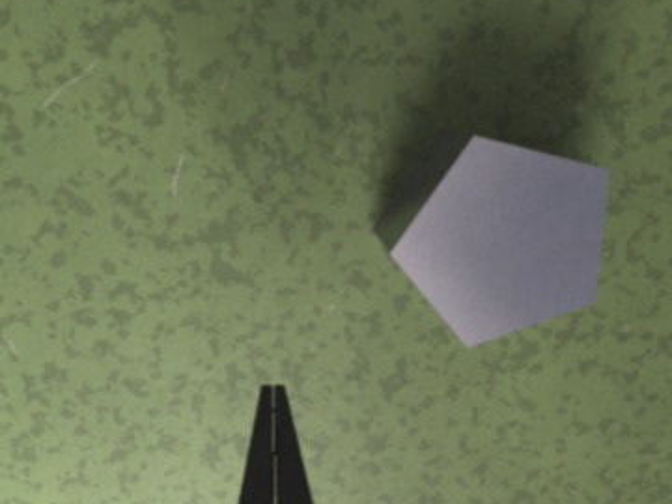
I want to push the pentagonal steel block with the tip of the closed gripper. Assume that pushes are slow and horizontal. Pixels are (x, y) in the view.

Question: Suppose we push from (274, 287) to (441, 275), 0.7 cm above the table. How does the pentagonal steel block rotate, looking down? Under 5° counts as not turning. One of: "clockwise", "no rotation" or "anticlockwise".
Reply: anticlockwise

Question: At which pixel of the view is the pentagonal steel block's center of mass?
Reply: (487, 232)

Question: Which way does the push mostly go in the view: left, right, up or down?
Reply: right
